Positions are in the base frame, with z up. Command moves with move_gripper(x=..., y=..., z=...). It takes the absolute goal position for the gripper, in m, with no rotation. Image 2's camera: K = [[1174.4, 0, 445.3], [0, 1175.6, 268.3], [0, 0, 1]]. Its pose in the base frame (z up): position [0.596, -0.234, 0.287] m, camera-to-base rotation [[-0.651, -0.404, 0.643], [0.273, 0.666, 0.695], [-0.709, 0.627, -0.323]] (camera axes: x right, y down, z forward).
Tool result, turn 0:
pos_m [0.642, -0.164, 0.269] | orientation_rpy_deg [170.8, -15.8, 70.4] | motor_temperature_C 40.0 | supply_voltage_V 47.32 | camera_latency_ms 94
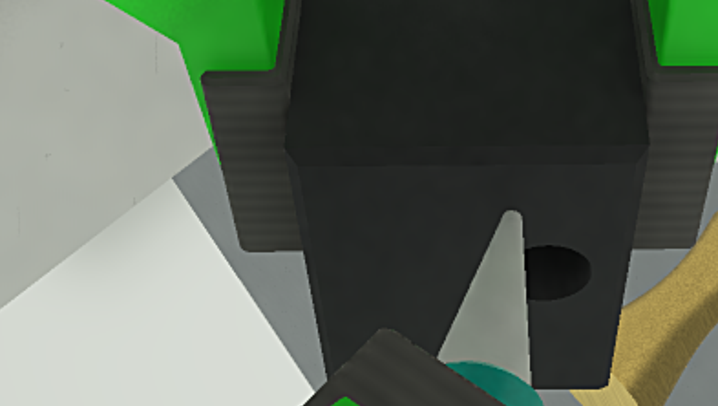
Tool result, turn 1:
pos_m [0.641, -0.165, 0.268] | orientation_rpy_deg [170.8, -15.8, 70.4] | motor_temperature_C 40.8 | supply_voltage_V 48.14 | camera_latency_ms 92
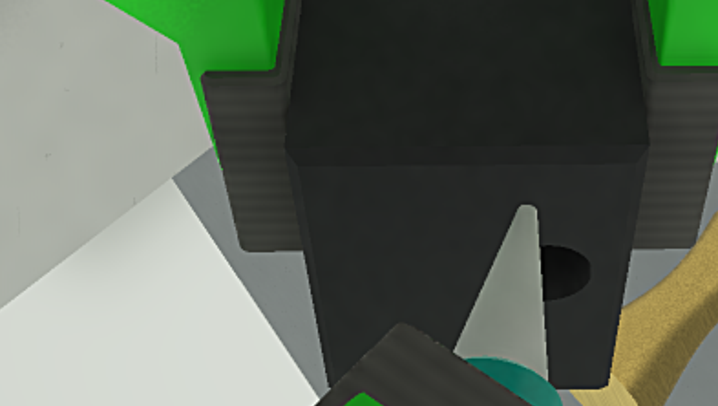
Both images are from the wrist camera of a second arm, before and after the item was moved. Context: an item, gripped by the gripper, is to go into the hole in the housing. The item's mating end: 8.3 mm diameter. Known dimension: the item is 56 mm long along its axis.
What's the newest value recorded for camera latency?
92 ms

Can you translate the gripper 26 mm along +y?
move_gripper(x=0.641, y=-0.139, z=0.268)

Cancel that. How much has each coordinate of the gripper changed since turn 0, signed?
[-0.001, -0.001, -0.001]
